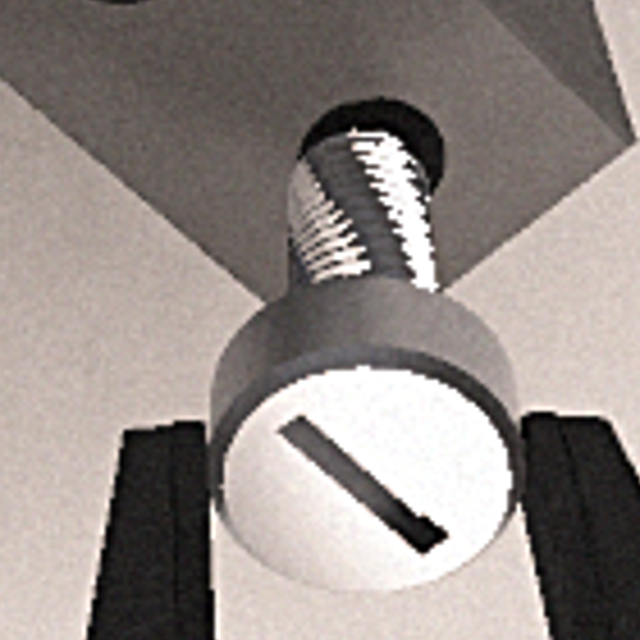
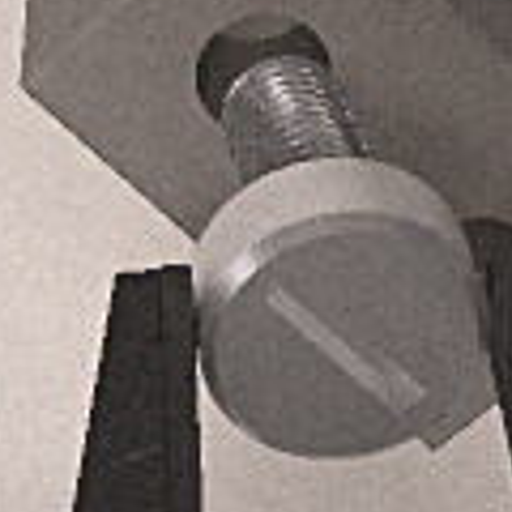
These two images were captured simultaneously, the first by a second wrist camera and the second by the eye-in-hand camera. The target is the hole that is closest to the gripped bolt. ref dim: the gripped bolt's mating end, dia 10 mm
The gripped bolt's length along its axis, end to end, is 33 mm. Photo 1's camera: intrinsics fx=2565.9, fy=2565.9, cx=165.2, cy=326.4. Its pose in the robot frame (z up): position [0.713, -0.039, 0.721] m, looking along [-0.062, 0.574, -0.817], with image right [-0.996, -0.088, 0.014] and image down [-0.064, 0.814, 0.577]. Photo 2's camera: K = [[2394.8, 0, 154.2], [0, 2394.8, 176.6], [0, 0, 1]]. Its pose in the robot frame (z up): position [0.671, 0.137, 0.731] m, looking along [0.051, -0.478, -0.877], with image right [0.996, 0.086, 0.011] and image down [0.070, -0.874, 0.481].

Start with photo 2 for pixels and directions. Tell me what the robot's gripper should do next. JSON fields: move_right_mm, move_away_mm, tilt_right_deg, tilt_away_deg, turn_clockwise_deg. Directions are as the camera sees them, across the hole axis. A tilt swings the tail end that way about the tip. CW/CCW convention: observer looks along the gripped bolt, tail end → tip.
{"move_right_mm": -1.3, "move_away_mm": -0.9, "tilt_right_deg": -3, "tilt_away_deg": -1, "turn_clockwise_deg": 0}

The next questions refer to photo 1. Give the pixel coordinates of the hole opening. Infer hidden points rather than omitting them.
[371, 161]

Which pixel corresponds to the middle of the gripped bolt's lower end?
[358, 188]

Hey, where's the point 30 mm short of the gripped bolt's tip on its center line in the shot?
[364, 452]

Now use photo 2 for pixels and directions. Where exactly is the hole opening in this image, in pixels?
[263, 75]

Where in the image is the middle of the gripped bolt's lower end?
[284, 111]

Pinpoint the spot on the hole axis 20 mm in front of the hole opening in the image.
[278, 202]

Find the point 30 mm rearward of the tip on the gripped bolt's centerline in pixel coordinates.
[340, 321]

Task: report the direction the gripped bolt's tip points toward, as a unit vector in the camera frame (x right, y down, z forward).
[-0.07, -0.48, 0.87]

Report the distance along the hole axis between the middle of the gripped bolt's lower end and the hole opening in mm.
4.7 mm

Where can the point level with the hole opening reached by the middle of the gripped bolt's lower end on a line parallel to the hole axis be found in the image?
[281, 83]

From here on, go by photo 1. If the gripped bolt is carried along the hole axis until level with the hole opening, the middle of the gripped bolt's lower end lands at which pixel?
[353, 153]

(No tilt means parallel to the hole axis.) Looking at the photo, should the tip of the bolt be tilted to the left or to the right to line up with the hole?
To the left.

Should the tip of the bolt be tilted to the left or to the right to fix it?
The tip should be tilted to the left.
